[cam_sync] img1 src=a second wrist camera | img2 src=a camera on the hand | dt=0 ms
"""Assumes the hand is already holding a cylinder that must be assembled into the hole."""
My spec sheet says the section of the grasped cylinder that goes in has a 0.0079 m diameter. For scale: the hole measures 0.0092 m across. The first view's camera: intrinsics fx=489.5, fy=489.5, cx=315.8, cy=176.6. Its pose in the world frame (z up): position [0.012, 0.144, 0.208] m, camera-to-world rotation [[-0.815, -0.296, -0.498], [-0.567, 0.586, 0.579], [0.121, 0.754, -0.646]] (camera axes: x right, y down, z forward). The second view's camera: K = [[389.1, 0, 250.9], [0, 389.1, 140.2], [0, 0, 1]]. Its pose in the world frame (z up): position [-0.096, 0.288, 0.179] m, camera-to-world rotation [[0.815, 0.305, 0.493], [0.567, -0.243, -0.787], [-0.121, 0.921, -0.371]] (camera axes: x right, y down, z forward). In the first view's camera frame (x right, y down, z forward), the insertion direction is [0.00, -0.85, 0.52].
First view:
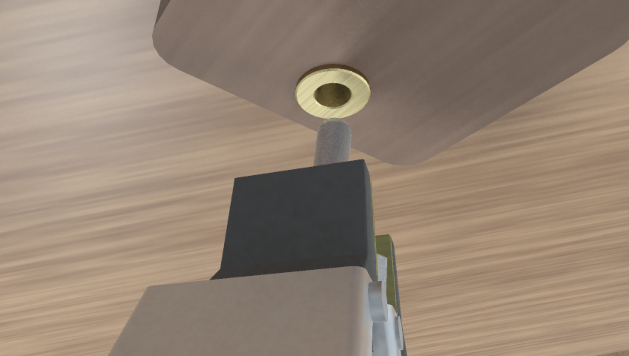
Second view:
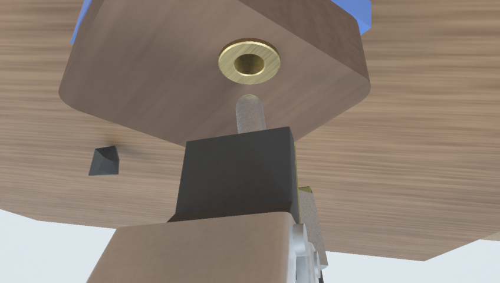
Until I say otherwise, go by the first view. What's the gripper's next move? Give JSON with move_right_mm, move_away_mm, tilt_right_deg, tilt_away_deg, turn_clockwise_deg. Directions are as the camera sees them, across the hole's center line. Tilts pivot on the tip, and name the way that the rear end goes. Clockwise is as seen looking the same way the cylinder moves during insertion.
{"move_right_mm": -0.6, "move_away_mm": 2.8, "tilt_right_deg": 6, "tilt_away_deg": -1, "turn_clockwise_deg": 0}
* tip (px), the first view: (335, 121)
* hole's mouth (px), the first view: (332, 96)
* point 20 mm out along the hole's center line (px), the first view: (334, 164)
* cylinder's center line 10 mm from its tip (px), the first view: (331, 157)
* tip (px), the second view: (247, 97)
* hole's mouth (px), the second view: (249, 65)
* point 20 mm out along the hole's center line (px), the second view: (249, 120)
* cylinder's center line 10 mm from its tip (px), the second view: (251, 125)
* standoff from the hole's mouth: 10.0 mm
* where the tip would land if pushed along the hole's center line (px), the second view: (247, 71)
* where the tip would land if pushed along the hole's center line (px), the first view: (334, 88)
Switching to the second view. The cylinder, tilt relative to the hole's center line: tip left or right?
left
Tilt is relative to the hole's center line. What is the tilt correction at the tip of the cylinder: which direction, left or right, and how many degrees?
Right, 6°
